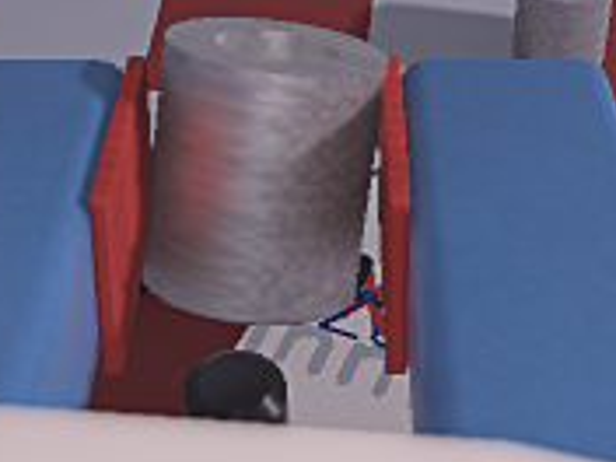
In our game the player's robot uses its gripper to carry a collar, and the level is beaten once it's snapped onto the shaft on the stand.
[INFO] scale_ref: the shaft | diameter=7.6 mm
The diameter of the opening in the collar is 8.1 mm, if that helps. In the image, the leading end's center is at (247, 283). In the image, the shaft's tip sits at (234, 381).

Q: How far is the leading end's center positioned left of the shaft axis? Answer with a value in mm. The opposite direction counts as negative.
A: -1.4
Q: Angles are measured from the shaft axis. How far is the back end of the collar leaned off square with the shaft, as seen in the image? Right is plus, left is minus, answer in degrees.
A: 10°
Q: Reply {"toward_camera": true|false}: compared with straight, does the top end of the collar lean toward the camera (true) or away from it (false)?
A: {"toward_camera": false}
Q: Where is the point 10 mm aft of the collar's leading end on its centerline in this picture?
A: (265, 142)
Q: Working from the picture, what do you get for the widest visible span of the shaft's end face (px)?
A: 74
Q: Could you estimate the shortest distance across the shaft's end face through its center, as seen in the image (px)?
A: 59
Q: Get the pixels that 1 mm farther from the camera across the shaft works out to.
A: 11.3
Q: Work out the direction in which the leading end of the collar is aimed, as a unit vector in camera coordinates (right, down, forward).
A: [-0.13, 0.95, 0.29]
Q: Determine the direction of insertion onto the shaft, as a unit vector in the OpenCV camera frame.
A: [0.00, 0.69, 0.72]
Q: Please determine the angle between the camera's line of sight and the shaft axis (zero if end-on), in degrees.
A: 36
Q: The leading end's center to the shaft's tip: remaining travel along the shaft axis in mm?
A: 11.2 mm
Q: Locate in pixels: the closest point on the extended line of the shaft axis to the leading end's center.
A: (227, 282)
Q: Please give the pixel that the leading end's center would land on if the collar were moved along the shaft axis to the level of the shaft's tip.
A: (253, 383)
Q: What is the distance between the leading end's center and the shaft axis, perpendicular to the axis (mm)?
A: 1.4
